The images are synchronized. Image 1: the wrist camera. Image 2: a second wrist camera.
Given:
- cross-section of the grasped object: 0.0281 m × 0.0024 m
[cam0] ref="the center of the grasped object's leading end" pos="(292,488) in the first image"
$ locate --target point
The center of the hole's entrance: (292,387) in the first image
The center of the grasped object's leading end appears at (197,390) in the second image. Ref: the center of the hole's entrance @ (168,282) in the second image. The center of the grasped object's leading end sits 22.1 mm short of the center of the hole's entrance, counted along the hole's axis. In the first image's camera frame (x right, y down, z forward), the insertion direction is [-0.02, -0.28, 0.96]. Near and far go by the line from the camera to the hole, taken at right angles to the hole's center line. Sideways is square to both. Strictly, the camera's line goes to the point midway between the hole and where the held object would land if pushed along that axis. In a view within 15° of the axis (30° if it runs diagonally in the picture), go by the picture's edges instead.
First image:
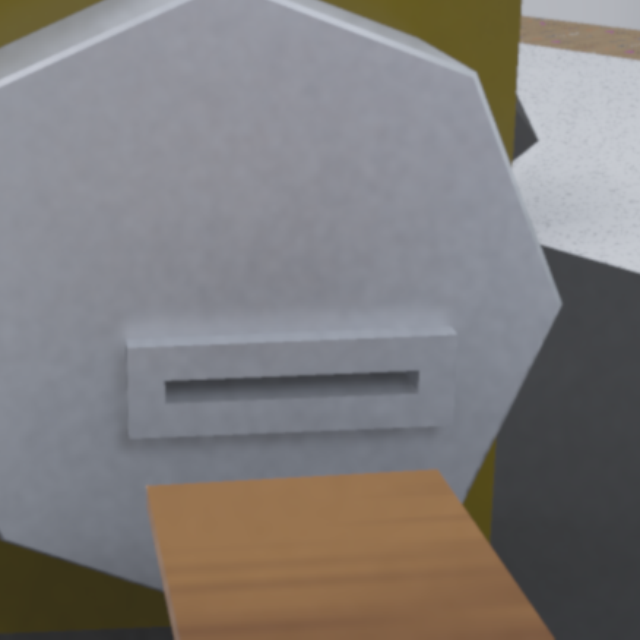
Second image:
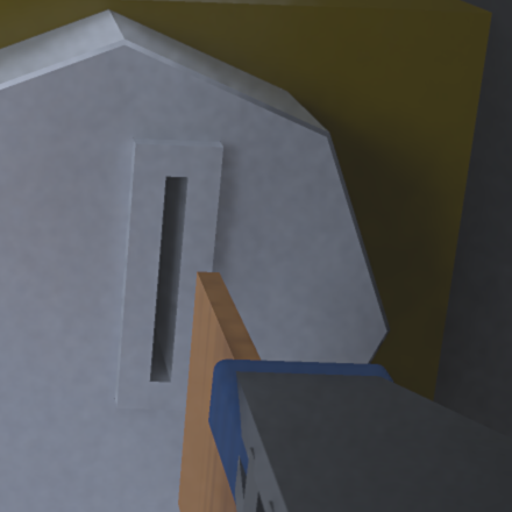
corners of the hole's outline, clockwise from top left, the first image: (164,380), (419,370), (418,393), (165,403)
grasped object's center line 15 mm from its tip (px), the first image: (328,569)
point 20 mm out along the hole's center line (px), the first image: (327,470)
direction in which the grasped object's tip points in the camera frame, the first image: [-0.05, -0.27, 0.96]
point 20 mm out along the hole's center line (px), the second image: (192,350)
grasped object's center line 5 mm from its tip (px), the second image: (204,410)
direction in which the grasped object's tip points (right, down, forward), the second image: [0.03, -0.23, 0.97]
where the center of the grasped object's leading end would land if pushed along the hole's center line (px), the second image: (171,309)
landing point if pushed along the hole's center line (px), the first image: (257,393)
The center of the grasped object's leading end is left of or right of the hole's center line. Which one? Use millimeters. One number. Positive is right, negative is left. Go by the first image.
-4
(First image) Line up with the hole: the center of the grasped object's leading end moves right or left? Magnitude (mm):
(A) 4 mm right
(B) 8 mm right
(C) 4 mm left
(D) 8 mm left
A
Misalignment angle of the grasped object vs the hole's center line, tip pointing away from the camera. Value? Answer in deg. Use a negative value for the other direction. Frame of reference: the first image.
0
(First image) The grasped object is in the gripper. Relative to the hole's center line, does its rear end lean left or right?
right
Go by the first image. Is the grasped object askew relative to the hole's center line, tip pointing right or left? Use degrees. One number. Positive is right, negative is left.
-2
